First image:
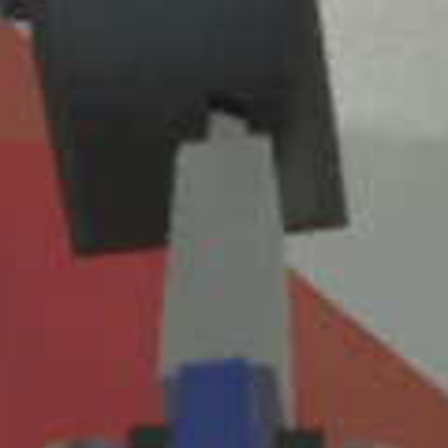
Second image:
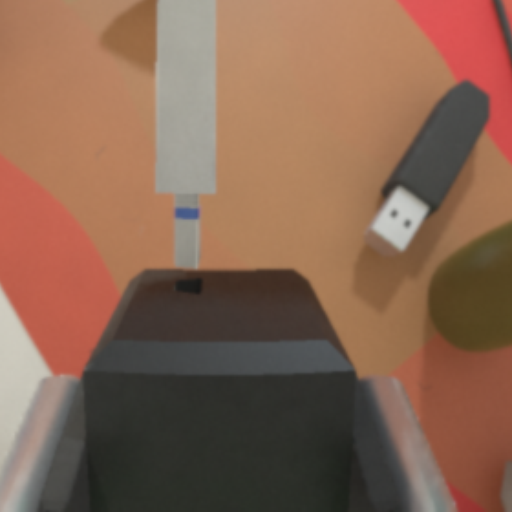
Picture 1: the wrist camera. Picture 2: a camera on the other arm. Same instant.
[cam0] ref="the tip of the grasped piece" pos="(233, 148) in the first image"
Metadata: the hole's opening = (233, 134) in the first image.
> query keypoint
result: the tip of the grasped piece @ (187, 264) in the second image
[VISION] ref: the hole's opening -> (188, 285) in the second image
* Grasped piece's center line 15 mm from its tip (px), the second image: (187, 95)
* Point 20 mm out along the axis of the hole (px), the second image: (188, 60)
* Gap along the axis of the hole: 2.0 mm
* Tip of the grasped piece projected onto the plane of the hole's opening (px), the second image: (187, 285)
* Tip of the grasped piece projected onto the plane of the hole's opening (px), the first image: (234, 135)
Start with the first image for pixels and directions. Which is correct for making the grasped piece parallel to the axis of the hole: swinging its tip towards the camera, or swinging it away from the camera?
Away
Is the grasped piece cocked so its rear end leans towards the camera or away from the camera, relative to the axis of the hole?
Away
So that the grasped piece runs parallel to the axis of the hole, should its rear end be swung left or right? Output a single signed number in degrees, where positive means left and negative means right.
1
